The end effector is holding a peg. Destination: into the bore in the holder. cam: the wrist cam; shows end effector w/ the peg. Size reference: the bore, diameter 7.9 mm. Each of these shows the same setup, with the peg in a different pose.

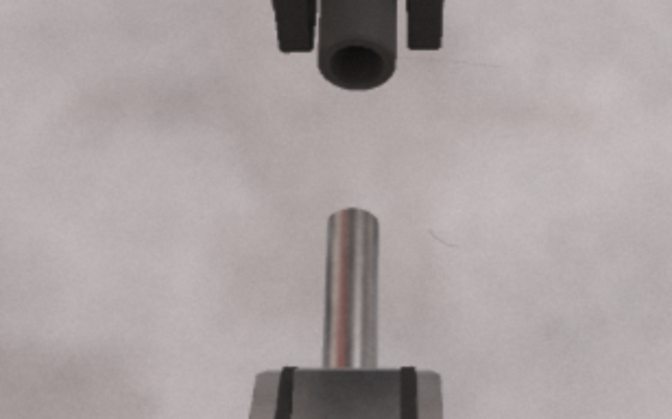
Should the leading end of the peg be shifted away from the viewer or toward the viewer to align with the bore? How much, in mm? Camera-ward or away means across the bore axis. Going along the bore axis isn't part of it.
0.0 mm
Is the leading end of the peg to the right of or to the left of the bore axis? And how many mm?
0.0 mm
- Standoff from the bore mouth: 27.2 mm

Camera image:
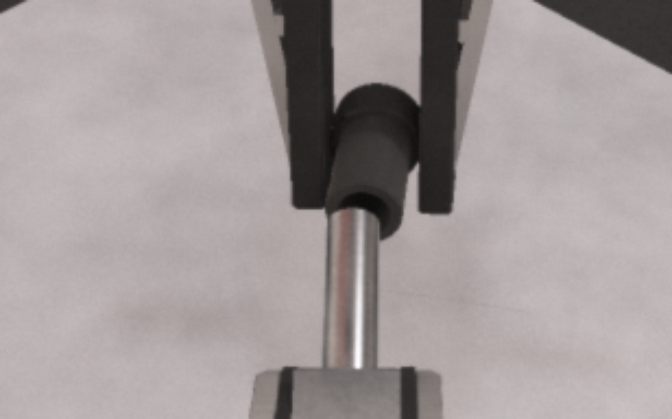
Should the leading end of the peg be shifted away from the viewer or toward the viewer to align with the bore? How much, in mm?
Away, 8.1 mm
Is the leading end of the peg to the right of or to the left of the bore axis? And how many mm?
Left, 1.3 mm
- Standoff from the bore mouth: 12.0 mm

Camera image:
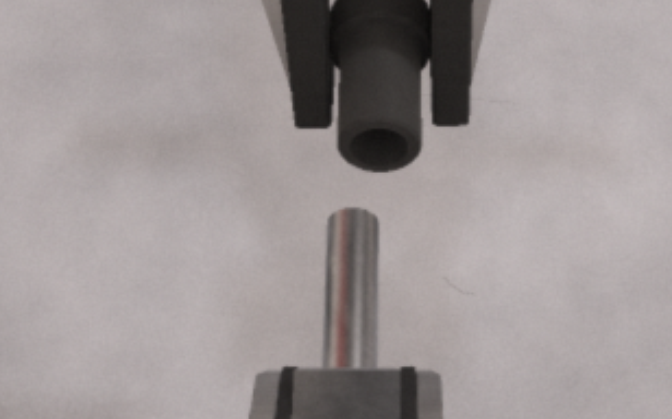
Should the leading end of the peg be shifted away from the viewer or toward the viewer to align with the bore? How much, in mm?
Toward, 3.2 mm
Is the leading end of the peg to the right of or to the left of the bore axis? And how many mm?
Left, 3.3 mm
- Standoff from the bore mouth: 9.6 mm

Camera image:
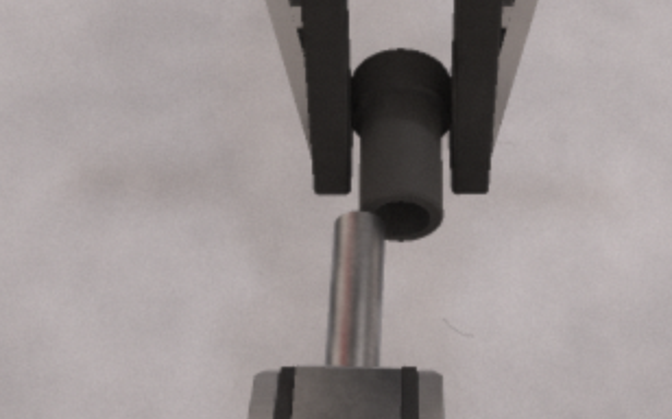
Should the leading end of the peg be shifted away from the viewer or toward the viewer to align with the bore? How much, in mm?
Away, 0.3 mm
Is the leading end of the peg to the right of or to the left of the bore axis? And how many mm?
Left, 5.5 mm
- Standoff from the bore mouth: 1.0 mm

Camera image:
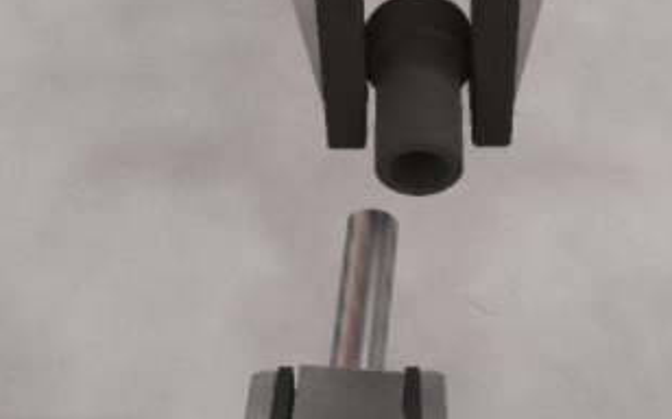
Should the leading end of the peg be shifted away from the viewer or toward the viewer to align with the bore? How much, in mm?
Toward, 8.3 mm
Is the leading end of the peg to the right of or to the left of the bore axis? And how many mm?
Left, 5.9 mm
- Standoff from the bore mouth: 1.8 mm

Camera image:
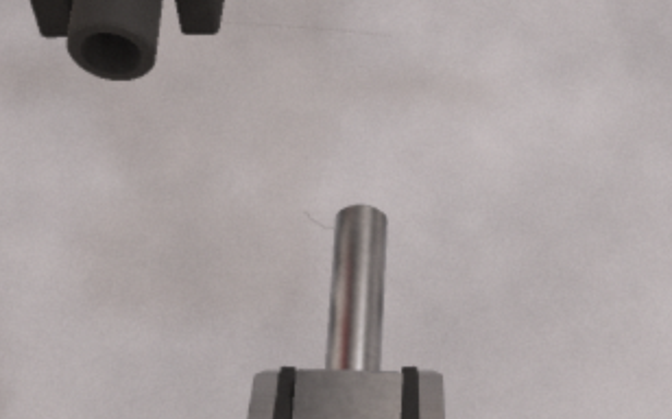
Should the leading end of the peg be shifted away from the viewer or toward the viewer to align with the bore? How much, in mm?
Toward, 4.7 mm
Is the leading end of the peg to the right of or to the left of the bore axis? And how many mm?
Right, 33.9 mm
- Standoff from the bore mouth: 18.2 mm

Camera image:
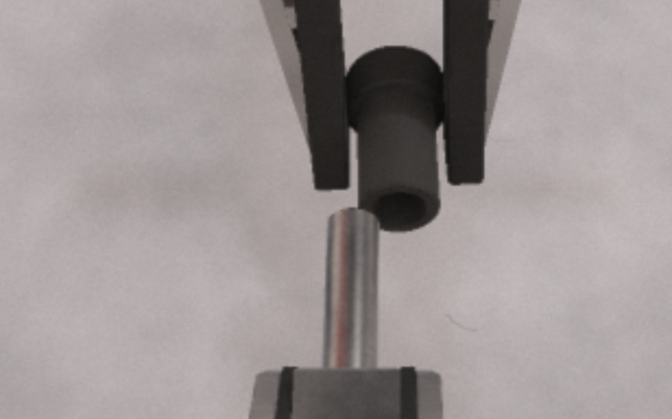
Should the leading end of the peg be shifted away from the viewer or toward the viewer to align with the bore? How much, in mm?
Away, 4.5 mm
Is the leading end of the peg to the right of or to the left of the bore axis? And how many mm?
Left, 6.3 mm
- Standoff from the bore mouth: 4.9 mm

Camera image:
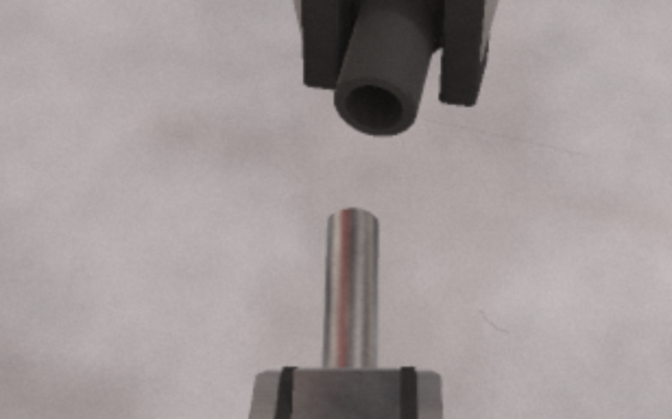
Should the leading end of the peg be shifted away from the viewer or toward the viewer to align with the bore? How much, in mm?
Toward, 7.4 mm
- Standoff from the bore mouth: 13.4 mm
